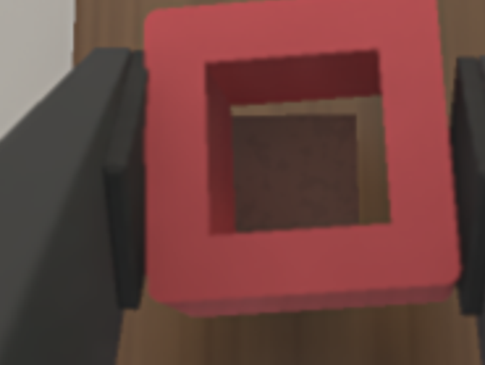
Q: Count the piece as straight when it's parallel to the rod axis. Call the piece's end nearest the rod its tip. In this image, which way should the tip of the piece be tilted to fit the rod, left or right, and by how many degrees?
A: Left, 6 degrees
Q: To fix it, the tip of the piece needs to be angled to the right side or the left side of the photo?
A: It needs to be angled to the left side.
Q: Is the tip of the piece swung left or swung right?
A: It's swung right.
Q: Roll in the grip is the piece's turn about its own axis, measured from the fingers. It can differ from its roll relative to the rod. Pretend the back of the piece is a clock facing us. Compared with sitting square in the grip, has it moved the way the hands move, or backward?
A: It has moved backward, 4°.
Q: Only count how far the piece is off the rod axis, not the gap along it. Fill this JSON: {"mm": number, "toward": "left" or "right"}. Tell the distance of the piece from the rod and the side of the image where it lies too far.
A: {"mm": 2.4, "toward": "right"}
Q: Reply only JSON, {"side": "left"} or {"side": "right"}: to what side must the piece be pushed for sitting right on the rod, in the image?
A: {"side": "left"}
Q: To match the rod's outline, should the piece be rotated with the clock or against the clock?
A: with
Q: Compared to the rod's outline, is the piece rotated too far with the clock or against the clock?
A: against
